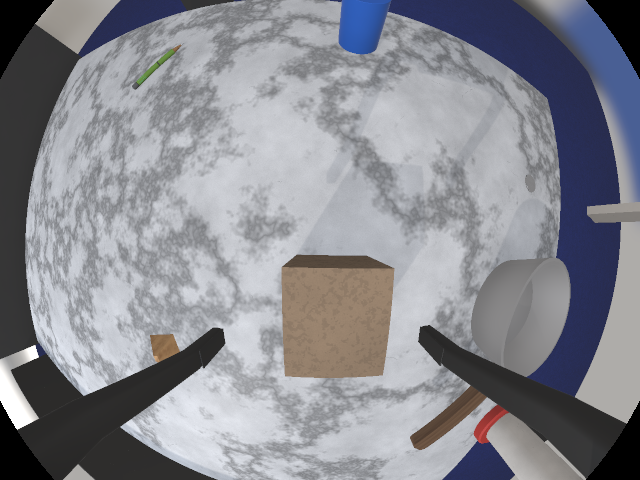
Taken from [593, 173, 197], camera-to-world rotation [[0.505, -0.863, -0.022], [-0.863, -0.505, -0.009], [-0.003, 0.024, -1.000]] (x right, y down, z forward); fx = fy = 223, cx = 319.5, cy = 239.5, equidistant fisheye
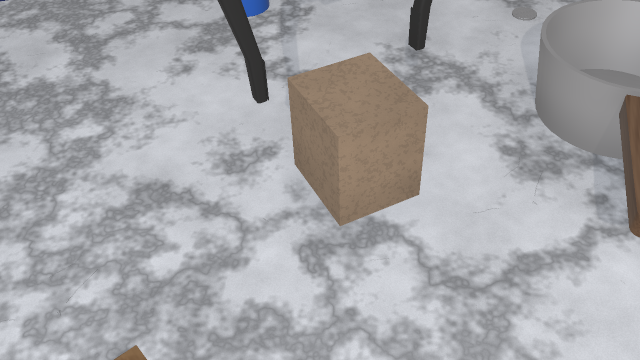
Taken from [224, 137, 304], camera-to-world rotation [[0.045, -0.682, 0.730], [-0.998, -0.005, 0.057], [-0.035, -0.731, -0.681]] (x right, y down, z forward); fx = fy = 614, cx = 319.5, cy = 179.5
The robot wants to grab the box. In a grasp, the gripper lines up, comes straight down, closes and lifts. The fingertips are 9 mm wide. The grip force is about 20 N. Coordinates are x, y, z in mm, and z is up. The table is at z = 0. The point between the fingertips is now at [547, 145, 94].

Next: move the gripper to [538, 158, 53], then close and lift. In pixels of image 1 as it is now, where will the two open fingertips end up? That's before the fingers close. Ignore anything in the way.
[227, 312] and [374, 313]

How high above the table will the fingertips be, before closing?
53 mm

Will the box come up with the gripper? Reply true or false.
false

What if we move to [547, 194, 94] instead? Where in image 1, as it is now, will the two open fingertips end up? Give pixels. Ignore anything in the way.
[159, 286] and [343, 294]

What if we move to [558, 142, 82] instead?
[244, 316] and [424, 312]

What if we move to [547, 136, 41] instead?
[262, 313] and [399, 311]

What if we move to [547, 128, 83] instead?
[256, 343] and [430, 336]

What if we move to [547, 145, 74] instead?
[237, 322] and [406, 321]

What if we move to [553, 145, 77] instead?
[239, 317] and [412, 314]

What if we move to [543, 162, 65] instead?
[218, 308] and [377, 310]
